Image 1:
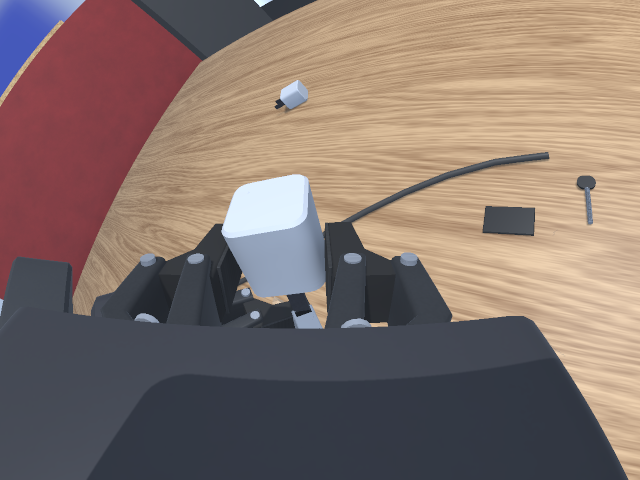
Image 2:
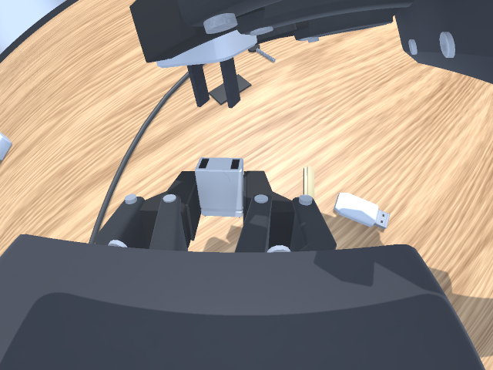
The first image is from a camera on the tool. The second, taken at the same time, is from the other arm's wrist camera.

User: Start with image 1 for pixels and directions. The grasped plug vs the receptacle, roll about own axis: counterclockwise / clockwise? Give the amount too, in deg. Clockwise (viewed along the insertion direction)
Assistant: Clockwise, 21°
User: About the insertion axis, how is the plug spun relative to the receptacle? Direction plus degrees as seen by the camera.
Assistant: CW 21°
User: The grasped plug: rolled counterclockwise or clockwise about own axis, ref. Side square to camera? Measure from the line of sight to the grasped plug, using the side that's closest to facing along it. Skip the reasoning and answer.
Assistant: Clockwise
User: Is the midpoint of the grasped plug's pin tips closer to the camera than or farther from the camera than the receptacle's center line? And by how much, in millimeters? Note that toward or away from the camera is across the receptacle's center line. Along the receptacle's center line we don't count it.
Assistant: Closer, 1.6 mm
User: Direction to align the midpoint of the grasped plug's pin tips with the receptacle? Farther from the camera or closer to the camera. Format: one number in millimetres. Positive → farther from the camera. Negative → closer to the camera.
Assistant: 1.6
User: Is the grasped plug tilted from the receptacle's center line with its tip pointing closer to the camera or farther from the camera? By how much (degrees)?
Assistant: Closer, 5°
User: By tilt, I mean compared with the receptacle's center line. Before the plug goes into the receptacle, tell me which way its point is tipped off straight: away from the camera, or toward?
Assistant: Toward
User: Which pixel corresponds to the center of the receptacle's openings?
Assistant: (308, 322)
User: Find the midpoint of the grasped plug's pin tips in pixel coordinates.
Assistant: (302, 296)
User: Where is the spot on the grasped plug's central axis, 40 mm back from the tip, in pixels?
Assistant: (272, 220)
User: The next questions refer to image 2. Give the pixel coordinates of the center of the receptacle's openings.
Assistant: (219, 163)
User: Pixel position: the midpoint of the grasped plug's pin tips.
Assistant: (218, 104)
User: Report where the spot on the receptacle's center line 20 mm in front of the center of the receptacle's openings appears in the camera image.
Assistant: (216, 116)
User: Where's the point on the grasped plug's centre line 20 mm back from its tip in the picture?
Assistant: (207, 49)
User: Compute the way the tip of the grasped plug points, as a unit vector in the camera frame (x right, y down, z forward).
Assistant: [0.14, 0.74, 0.66]
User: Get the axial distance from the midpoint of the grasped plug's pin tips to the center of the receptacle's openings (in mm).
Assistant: 24.9 mm
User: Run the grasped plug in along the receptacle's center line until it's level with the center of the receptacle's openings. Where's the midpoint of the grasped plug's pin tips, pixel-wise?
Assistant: (222, 164)
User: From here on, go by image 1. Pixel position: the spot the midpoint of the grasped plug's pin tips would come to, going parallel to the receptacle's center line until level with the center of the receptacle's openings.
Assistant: (307, 325)
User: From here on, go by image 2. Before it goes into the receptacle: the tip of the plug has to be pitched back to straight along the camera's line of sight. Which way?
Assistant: Toward the lens
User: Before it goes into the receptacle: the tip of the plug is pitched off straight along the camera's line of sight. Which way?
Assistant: Away from the lens
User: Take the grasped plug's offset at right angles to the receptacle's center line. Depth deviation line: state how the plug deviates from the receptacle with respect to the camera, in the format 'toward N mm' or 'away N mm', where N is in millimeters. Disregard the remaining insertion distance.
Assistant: toward 1.1 mm
